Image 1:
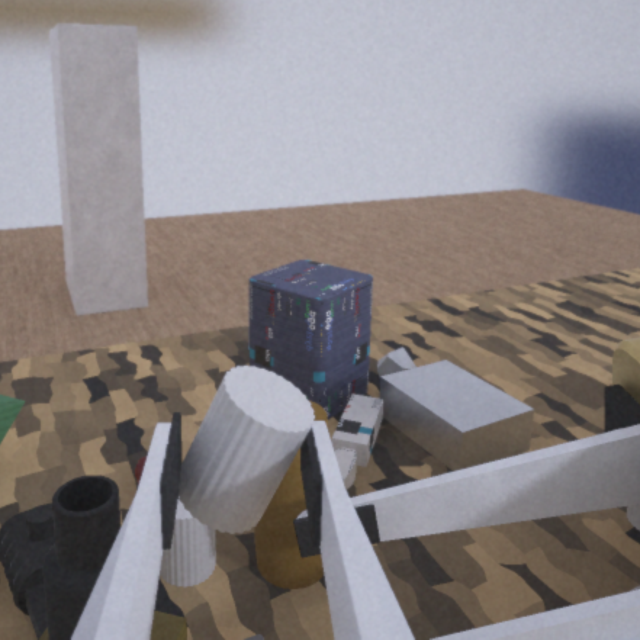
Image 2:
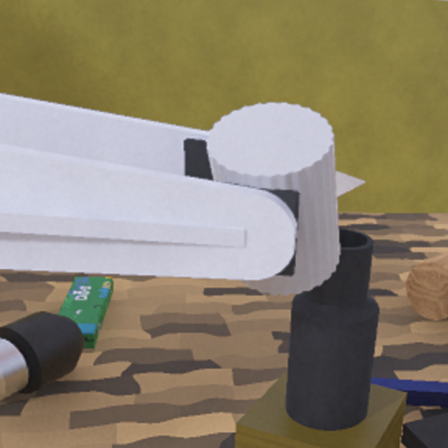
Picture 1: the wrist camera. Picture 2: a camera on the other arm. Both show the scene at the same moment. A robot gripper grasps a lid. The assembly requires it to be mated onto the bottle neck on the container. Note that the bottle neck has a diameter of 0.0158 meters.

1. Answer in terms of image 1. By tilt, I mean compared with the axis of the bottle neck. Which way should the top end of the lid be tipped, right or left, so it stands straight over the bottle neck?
It should be tipped left.
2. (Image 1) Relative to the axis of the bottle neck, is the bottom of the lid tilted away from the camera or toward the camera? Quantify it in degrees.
away, 10°
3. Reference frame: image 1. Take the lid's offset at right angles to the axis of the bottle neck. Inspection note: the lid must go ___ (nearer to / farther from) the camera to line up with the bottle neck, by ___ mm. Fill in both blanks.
Farther from, 14.9 mm
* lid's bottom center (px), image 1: (218, 494)
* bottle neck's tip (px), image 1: (85, 493)
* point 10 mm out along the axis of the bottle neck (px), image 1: (83, 457)
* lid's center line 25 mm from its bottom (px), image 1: (263, 408)
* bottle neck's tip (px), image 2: (342, 238)
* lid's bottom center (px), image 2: (286, 256)
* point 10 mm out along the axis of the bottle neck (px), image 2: (345, 198)
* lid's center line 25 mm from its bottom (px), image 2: (272, 152)
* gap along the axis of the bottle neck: 6.3 mm
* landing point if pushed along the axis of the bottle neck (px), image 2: (284, 285)
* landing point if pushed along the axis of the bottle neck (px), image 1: (219, 518)
